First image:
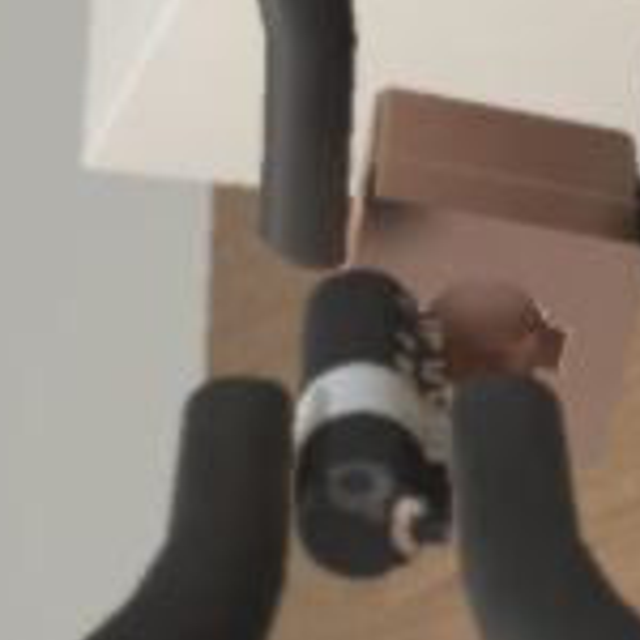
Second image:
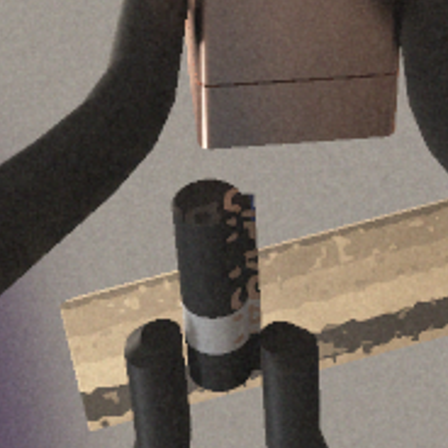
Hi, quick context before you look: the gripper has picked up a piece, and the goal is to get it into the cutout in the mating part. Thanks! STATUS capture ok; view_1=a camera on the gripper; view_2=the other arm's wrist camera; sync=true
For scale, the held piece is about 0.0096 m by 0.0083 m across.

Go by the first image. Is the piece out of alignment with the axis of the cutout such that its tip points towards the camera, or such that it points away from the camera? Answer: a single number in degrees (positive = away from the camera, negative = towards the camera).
-1

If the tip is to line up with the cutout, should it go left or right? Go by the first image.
Right

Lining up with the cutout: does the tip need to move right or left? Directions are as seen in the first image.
Right

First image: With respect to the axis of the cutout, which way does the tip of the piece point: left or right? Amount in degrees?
Left, 3°

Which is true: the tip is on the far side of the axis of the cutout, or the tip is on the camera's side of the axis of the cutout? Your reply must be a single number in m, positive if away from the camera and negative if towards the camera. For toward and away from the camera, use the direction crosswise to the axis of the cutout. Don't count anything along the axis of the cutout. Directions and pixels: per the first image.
-0.0063

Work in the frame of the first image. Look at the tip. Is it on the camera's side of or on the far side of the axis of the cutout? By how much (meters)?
Camera's side, 0.0063 m

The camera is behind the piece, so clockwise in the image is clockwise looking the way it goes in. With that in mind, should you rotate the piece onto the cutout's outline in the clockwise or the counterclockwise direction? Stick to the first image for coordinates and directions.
Rotate it in the clockwise direction.

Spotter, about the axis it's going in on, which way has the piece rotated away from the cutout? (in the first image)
Counterclockwise
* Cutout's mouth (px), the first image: (484, 337)
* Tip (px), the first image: (361, 319)
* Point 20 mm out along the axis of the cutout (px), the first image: (484, 465)
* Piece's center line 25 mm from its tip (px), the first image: (361, 499)
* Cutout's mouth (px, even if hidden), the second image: (287, 92)
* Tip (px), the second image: (207, 199)
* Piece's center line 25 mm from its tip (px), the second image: (219, 351)
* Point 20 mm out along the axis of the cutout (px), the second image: (285, 225)
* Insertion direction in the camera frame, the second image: [0.02, -0.84, -0.54]
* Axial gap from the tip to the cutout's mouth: 0.0110 m
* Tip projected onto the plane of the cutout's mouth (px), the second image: (205, 123)
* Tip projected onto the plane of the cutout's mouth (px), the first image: (367, 255)

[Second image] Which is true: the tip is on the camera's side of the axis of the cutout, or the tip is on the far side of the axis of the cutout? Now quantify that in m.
Camera's side, 0.0058 m

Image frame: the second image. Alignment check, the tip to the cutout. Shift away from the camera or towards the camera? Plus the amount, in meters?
Away, 0.0058 m

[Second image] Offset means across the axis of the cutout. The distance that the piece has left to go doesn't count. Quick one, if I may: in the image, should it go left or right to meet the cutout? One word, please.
right

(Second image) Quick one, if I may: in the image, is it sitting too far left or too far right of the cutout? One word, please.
left
